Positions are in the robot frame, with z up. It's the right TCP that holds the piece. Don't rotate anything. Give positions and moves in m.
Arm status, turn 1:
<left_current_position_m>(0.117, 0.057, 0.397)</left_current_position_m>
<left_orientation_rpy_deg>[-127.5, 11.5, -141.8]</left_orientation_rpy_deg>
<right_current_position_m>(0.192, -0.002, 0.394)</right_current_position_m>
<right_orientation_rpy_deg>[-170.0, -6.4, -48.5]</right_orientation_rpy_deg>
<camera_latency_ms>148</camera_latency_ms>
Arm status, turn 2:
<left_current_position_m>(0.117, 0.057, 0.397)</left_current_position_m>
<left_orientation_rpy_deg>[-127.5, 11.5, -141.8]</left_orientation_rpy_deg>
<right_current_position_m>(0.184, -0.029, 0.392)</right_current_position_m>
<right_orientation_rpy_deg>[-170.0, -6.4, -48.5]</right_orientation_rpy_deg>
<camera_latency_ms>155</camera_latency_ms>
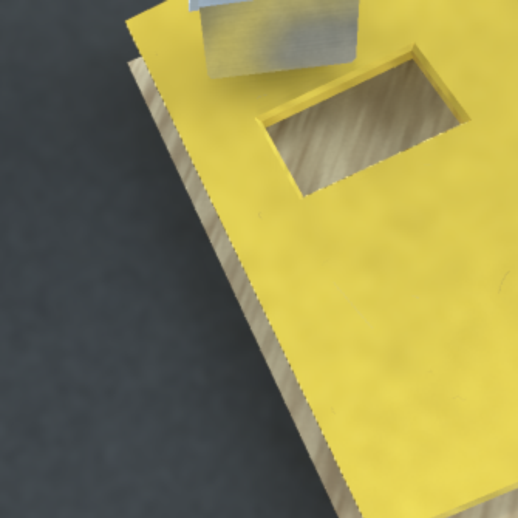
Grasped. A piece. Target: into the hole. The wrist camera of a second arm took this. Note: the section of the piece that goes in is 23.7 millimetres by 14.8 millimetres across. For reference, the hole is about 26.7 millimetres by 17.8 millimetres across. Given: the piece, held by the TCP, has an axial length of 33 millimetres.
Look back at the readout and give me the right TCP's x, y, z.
(0.184, -0.029, 0.392)
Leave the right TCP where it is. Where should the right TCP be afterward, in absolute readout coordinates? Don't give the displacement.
(0.184, -0.029, 0.392)
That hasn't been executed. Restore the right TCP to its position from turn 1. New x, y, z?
(0.192, -0.002, 0.394)
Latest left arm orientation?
[-127.5, 11.5, -141.8]
